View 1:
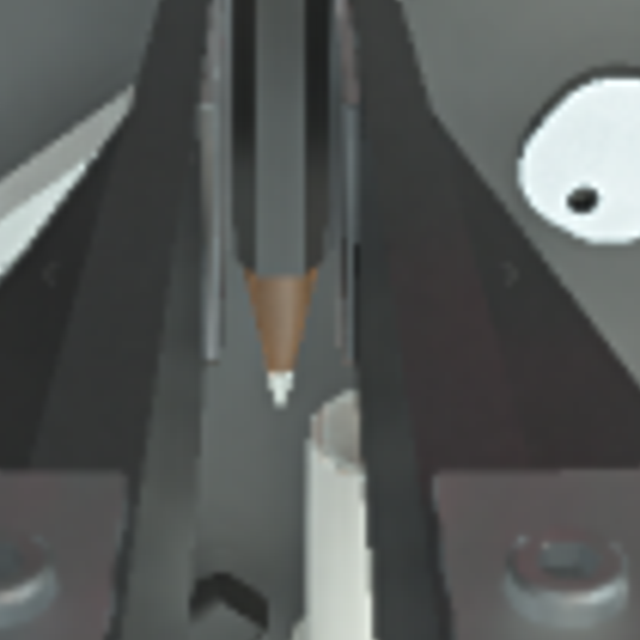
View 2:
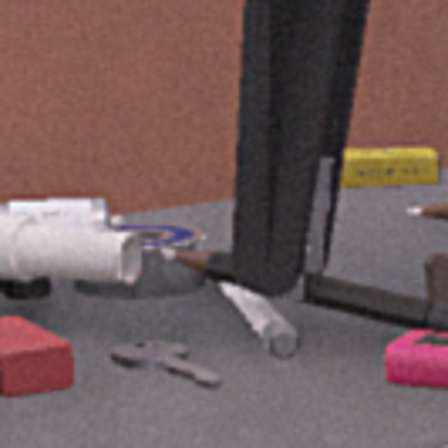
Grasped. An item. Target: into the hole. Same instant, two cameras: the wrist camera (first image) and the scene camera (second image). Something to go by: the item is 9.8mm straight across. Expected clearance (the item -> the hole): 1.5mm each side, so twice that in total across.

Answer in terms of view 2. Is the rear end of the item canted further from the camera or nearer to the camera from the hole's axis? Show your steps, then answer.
If it were straight, the item would be seen about 59° from end-on
It's seen about 62° from end-on
Its rear end leans 62 - 59 = 3° further from the camera, so its leading end points nearer to the camera
Answer: Further
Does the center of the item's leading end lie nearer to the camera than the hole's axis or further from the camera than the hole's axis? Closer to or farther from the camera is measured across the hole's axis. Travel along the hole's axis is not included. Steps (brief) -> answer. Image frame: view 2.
View 2: leading end at (162, 252), hole at (131, 258)
View 1: leading end at (280, 402), hole at (380, 431)
Let g be the gap along the axis, d the offset away from view 2's camera, and s the offset downward in view 2
s ≈ -2.7 mm
In view 2 it looks 9.5 mm out along the axis: 0.85 g + 0.52 d = 9.5
In view 1 it looks -11.1 mm across the axis (right is positive): -0.99 d + 0.15 s = -11.1
Solving: g = 4.6 mm, d = 10.8 mm
Answer: Further
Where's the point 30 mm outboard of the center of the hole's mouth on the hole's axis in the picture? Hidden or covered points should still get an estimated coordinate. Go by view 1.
(390, 211)
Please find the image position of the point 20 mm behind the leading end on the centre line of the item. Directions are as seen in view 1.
(280, 241)
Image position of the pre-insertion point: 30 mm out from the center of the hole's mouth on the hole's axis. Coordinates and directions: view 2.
(216, 266)
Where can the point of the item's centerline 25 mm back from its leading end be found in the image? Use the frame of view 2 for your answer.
(232, 269)
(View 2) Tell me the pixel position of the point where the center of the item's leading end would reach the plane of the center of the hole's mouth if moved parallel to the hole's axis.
(149, 251)
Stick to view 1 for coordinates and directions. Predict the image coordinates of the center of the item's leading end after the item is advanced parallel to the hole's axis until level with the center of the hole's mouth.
(280, 432)
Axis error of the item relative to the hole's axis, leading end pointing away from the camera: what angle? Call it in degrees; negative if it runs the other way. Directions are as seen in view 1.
-8
